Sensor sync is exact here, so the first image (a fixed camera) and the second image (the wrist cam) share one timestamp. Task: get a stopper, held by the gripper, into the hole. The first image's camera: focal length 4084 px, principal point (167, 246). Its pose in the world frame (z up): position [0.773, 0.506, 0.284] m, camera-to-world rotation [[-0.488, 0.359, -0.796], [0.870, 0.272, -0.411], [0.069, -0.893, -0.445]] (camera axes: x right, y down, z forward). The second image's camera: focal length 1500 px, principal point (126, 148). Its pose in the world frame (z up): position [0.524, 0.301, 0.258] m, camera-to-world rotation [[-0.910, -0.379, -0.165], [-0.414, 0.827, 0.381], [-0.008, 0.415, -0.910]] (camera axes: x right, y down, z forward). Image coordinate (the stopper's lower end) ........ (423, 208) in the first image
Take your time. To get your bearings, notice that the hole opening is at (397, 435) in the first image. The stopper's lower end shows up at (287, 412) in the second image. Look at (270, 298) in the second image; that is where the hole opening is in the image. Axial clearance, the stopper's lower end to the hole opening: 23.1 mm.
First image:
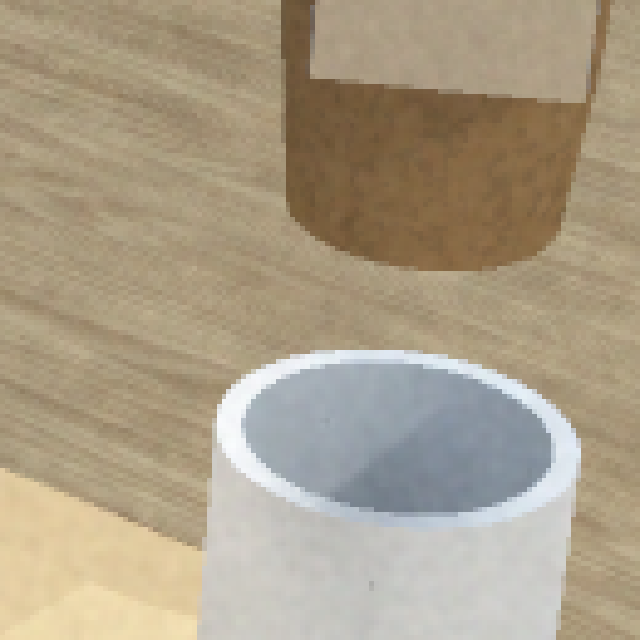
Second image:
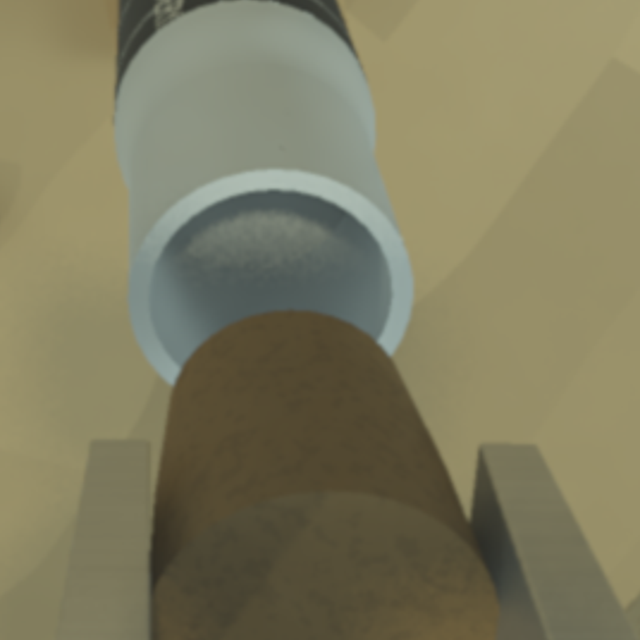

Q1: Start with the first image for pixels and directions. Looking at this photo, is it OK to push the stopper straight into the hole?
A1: Yes. It's lined up and straight, so push it straight in.
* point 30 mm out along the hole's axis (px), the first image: (430, 138)
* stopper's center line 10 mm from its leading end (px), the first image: (434, 106)
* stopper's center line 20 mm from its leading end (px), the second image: (306, 538)
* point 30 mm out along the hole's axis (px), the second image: (294, 451)
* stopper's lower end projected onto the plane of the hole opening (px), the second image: (269, 299)
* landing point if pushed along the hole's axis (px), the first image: (399, 436)
